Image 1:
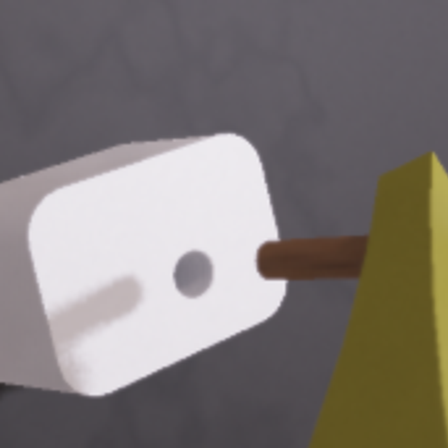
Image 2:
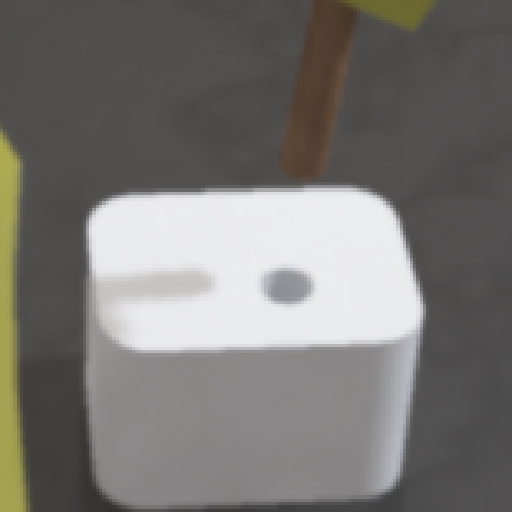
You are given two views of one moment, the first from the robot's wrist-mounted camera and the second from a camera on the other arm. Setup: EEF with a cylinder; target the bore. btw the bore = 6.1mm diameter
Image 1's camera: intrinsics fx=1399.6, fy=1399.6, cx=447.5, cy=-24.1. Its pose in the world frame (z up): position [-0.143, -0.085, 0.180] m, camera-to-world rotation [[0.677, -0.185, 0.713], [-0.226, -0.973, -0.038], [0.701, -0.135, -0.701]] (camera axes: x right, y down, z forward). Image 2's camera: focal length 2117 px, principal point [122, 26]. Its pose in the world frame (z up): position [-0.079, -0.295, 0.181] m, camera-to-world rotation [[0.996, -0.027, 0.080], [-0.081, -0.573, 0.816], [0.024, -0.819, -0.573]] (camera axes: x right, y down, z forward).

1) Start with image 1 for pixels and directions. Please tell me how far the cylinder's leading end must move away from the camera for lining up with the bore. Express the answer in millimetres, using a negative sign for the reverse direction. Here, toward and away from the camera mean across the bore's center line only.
0
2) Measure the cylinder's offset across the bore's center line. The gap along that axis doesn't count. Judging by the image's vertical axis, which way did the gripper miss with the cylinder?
Up
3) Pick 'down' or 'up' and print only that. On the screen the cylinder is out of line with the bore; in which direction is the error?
up
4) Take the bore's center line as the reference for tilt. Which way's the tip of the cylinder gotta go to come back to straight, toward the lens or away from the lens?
Away
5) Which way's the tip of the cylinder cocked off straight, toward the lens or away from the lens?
Toward
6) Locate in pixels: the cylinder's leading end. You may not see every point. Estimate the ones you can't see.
[266, 260]
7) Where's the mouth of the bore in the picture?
[194, 274]
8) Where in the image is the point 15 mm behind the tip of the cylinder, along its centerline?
[354, 257]
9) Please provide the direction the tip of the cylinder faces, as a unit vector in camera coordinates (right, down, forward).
[-0.76, 0.16, 0.63]
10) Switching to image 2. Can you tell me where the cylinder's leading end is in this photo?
[301, 170]
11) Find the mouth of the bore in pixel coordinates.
[286, 285]
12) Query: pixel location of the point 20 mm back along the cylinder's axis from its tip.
[333, 16]
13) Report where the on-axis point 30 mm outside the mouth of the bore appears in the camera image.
[306, 65]
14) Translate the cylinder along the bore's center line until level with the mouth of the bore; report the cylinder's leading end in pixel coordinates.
[291, 274]
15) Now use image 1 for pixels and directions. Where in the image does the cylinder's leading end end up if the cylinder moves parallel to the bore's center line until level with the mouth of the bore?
[196, 259]
